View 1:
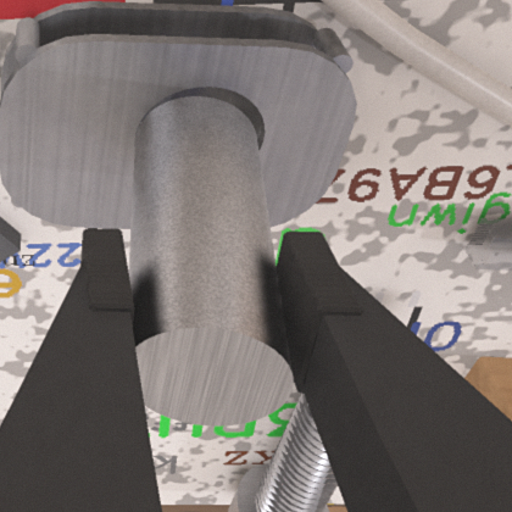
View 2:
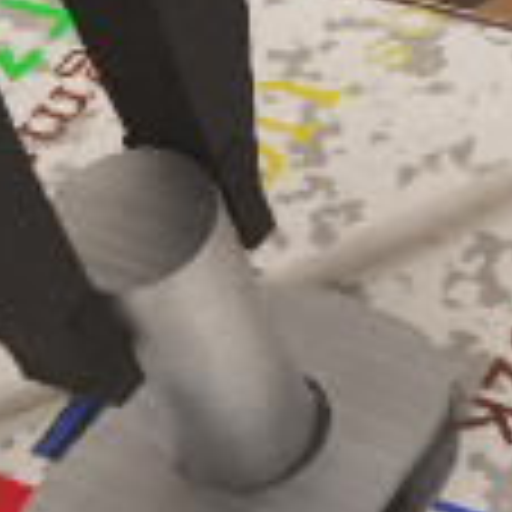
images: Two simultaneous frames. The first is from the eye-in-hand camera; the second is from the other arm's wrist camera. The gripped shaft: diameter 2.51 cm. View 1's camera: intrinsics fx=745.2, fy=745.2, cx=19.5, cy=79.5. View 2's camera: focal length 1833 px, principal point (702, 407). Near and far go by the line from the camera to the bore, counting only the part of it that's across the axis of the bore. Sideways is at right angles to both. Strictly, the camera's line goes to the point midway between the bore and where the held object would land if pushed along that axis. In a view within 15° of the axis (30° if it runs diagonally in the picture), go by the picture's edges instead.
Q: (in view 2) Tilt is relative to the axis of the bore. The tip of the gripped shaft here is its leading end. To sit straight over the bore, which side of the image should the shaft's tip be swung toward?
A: Left

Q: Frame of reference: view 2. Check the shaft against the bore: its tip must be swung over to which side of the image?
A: Left

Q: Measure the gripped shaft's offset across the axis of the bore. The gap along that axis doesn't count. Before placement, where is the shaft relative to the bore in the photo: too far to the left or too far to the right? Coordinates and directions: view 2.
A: It's too far to the left.

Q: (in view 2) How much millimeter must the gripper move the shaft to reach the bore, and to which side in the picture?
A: 1 mm to the right

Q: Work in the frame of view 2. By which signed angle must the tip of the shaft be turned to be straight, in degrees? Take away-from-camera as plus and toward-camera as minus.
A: -6.0°

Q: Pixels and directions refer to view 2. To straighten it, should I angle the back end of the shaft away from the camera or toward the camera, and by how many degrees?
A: Away from the camera, 6.0 degrees
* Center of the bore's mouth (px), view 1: (199, 139)
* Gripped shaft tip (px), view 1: (195, 143)
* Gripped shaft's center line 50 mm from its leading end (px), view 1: (204, 348)
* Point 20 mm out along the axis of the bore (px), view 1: (217, 205)
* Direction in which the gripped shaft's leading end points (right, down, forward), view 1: [0.16, -0.58, 0.80]
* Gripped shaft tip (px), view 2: (239, 424)
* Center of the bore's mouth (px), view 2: (247, 426)
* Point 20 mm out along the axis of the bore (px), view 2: (220, 347)
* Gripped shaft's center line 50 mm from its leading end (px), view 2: (141, 242)
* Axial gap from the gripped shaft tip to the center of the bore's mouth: 2 mm
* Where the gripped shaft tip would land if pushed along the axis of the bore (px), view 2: (242, 431)
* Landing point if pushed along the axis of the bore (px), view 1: (193, 138)
